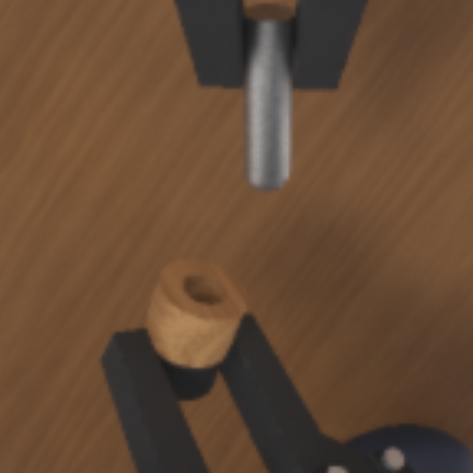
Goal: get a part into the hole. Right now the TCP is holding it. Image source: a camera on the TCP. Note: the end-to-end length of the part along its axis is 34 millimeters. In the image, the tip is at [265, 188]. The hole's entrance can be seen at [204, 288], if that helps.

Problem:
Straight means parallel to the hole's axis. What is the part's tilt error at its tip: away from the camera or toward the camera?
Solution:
The tip is off by 3.7° away from the camera.
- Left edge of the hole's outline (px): [182, 280]
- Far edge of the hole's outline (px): [209, 275]
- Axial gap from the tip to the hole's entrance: 24 mm
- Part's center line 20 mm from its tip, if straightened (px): [302, 95]

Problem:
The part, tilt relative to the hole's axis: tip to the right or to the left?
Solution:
Right

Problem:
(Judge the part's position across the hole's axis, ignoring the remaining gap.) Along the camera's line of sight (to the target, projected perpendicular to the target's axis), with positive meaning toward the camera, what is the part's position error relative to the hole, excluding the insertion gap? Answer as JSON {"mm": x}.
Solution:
{"mm": -4}

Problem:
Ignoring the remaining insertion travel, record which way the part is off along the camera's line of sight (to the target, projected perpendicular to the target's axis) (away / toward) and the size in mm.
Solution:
Away, 4 mm
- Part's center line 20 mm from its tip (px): [268, 90]
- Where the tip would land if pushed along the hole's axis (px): [227, 286]

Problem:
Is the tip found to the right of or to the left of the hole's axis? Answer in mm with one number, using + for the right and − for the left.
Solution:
4

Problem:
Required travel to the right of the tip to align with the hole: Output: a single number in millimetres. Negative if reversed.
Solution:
-4
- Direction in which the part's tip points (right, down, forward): [-0.02, 0.83, 0.55]
